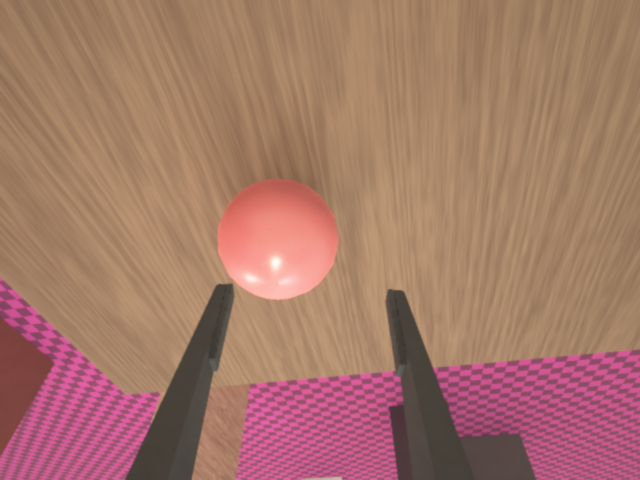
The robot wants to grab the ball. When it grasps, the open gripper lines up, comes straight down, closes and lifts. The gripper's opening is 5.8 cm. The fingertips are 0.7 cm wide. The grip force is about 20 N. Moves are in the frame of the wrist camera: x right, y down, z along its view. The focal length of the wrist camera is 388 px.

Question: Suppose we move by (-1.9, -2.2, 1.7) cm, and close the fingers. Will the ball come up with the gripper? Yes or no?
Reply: No

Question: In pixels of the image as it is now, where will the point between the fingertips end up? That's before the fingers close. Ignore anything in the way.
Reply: (267, 235)

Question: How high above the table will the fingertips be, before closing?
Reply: 5.1 cm
